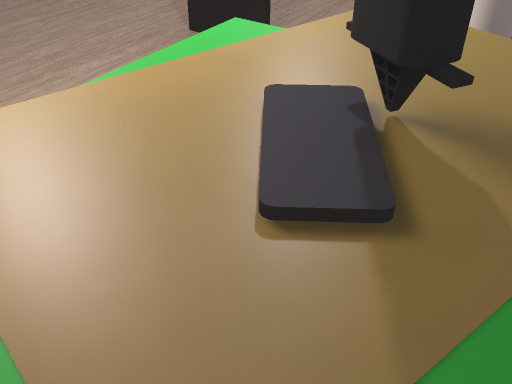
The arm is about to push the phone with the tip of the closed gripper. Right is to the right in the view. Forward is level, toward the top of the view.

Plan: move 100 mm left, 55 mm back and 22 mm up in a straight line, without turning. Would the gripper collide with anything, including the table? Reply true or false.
true
